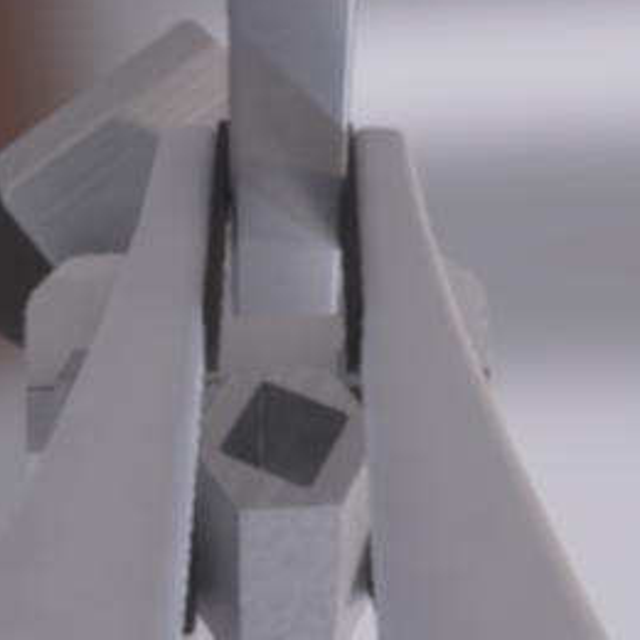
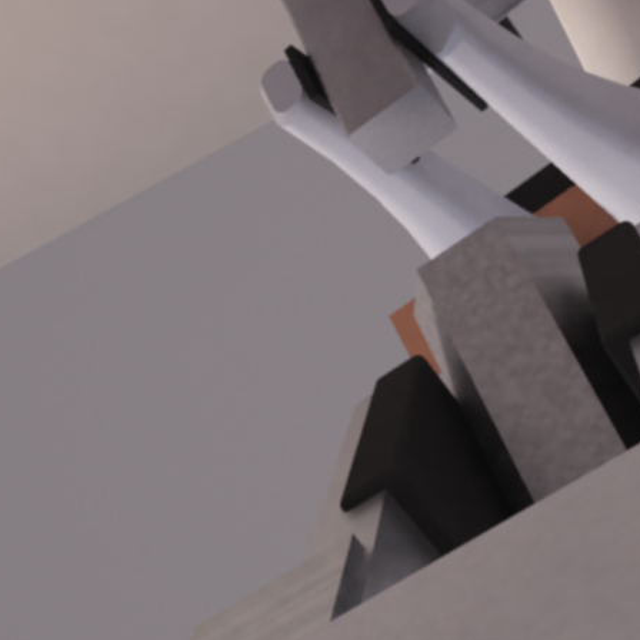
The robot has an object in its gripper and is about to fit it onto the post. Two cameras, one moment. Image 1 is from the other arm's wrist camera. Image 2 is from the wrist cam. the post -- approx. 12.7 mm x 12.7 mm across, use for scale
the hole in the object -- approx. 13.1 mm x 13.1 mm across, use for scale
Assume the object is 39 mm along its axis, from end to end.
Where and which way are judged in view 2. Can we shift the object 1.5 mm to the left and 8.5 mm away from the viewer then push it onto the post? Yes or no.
No. That move goes the wrong way. Tilt the object's back end 4 degrees toward the viewer, pivoting on its leading end. Roll it 30 degrees clockwise, as seen from its back end. Shift the object 1.5 mm to the left and 8.5 mm toward the viewer. Then guide it straight on.
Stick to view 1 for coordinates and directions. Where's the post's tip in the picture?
[282, 275]
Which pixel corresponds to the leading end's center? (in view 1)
[285, 432]
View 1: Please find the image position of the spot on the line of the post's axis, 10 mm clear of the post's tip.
[280, 327]
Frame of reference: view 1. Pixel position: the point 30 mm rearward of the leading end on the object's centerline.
[282, 568]
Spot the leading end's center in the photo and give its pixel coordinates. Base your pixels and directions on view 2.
[485, 266]
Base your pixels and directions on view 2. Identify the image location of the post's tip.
[404, 132]
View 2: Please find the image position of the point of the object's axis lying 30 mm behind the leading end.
[584, 448]
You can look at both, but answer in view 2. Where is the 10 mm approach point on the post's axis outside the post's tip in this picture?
[431, 184]
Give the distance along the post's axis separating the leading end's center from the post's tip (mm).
20.7 mm
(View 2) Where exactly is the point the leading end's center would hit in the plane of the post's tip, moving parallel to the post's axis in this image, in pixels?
[429, 159]
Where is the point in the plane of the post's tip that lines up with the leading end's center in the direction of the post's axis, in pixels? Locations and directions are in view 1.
[288, 330]
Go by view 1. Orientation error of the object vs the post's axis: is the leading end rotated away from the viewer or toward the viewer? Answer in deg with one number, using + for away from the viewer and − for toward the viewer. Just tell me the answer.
4
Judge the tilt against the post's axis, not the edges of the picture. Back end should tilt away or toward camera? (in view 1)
away
